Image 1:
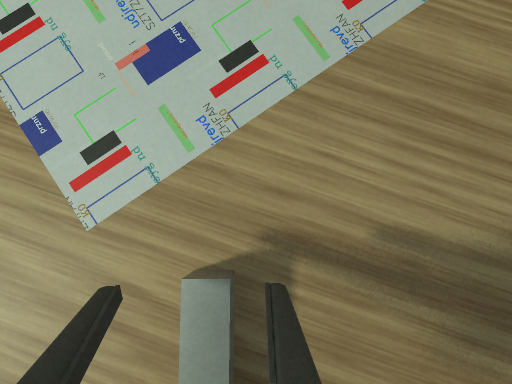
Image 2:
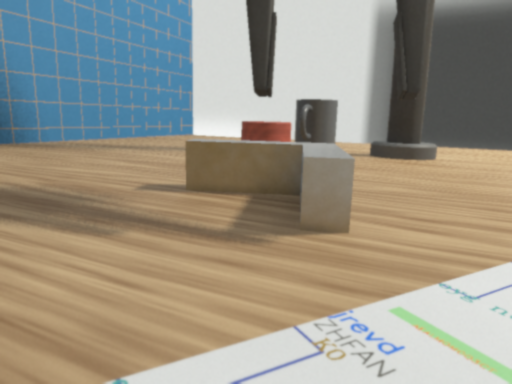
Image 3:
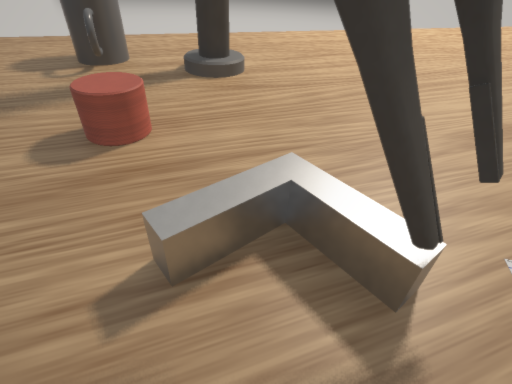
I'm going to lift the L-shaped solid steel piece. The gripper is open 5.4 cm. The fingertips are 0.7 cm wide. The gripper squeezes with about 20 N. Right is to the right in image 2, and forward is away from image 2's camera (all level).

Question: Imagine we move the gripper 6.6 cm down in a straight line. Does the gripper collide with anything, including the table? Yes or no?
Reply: Yes
